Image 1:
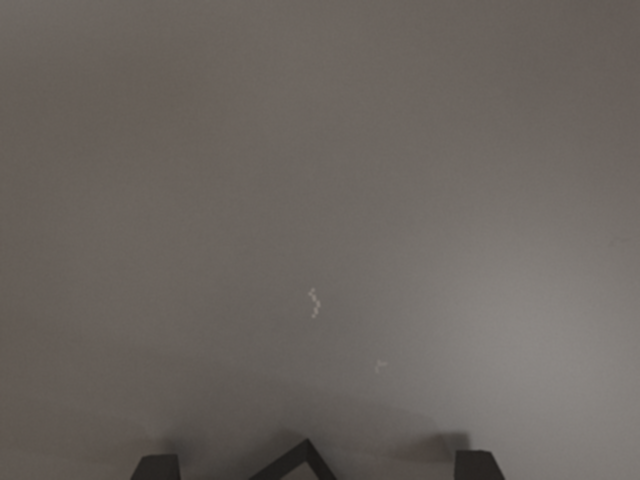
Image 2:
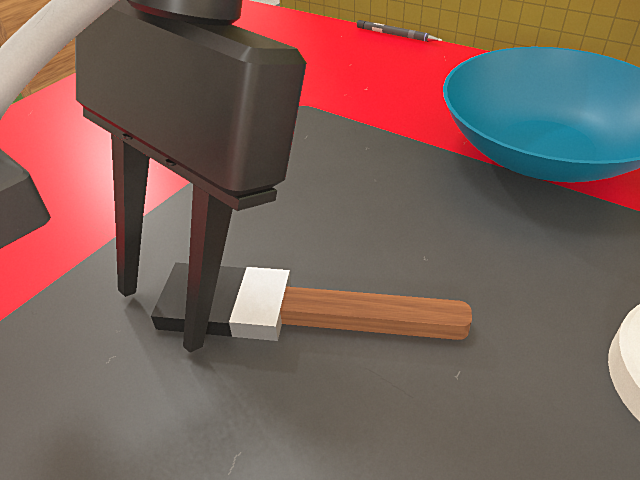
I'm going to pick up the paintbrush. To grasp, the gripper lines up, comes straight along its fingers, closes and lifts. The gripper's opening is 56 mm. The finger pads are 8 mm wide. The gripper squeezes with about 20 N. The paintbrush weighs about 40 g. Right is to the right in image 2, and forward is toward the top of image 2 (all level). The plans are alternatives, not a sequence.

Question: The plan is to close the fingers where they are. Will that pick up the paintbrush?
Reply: No.

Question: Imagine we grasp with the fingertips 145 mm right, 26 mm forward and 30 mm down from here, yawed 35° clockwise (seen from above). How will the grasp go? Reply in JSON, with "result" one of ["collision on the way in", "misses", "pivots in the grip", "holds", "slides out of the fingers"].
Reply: {"result": "collision on the way in"}

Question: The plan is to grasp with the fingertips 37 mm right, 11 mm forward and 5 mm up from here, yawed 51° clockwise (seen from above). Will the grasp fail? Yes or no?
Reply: No

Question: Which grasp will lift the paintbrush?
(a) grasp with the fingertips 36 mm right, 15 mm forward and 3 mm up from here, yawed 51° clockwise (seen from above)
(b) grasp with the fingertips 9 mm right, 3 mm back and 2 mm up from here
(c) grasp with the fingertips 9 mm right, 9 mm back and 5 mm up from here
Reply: (a)

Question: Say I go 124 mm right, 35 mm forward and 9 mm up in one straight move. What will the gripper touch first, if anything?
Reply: The paintbrush
